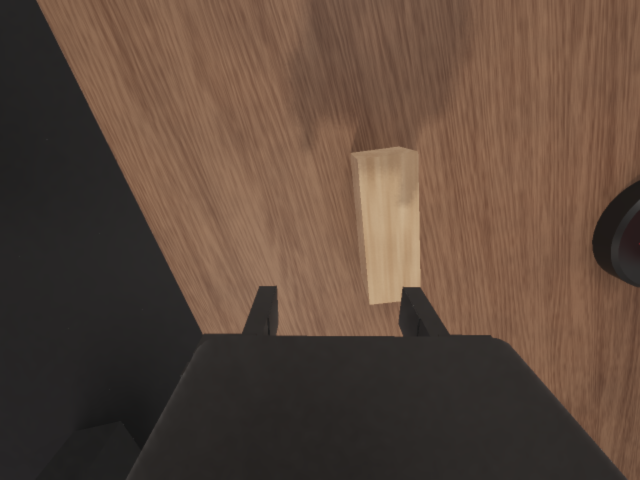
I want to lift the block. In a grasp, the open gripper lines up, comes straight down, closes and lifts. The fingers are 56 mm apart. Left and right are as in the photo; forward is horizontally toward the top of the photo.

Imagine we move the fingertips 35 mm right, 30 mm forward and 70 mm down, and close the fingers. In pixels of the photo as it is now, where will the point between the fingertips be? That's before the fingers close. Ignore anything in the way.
(388, 204)

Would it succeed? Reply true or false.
true

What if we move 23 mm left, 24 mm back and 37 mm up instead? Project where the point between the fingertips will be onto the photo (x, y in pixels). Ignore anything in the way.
(282, 414)

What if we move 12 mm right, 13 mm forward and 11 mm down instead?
(364, 269)

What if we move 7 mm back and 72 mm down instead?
(332, 257)

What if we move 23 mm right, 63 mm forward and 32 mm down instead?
(386, 155)

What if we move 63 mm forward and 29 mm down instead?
(338, 157)

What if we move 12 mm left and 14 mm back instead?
(313, 330)
